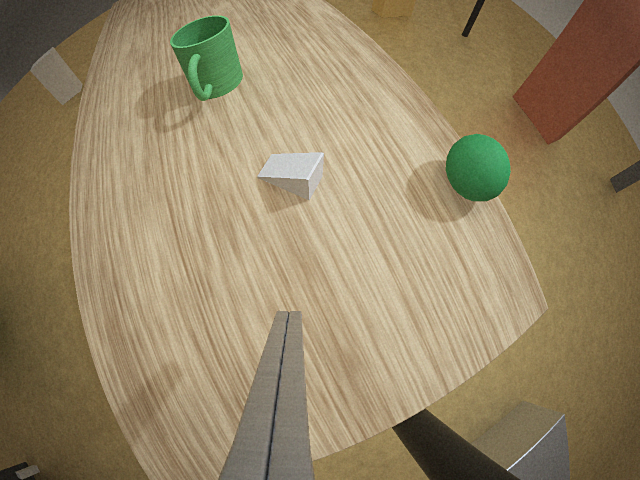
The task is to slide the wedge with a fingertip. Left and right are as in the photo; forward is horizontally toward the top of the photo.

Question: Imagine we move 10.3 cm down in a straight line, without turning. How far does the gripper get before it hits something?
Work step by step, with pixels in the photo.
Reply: Path of the gripper's tip: (290, 323) to (301, 316)
Height above the table: 12.1 cm to 1.7 cm
Nothing is in the way.
Answer: All the way
